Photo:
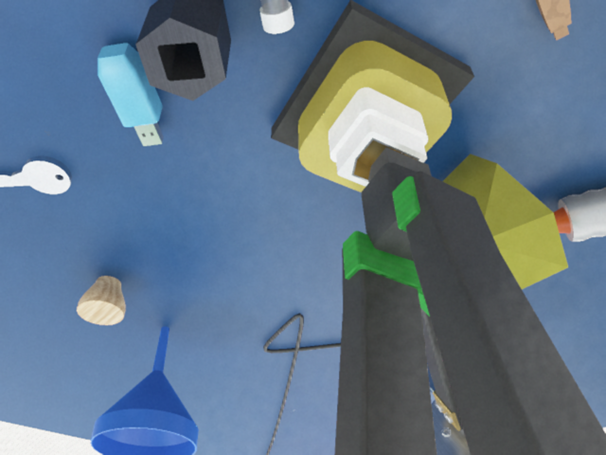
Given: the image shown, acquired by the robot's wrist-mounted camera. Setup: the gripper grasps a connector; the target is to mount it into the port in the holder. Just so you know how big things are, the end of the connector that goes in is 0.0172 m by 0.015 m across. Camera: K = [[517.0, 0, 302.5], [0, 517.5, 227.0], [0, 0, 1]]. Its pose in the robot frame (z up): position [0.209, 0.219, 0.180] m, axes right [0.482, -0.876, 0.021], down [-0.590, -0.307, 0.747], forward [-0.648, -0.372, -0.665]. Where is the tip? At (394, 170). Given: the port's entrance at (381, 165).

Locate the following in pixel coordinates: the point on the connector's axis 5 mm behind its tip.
(396, 180)
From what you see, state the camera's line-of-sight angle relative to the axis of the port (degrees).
42°
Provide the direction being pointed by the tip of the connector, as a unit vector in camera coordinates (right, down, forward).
[-0.02, -0.75, 0.66]
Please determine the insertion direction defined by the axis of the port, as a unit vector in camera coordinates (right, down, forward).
[-0.02, -0.75, 0.66]
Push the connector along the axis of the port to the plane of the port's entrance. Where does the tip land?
(394, 170)
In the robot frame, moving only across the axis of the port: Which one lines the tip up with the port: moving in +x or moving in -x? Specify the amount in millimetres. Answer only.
0 mm
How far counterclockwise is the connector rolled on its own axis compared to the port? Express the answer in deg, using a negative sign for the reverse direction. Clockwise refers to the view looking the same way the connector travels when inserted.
+2
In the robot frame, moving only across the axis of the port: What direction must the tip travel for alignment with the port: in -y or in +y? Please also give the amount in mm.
+y, 5 mm
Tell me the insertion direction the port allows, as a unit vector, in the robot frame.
[0.00, 0.00, -1.00]
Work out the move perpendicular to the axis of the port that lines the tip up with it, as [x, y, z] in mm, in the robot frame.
[-0.3, 5.2, 0.0]
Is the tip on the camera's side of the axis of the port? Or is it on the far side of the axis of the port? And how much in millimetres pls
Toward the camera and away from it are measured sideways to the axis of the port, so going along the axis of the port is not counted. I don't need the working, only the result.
Far side, 3 mm
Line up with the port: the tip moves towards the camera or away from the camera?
Towards
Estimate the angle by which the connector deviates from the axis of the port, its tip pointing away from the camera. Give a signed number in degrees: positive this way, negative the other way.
0
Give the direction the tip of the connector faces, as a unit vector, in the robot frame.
[0.00, 0.00, -1.00]
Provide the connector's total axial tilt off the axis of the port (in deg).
0°
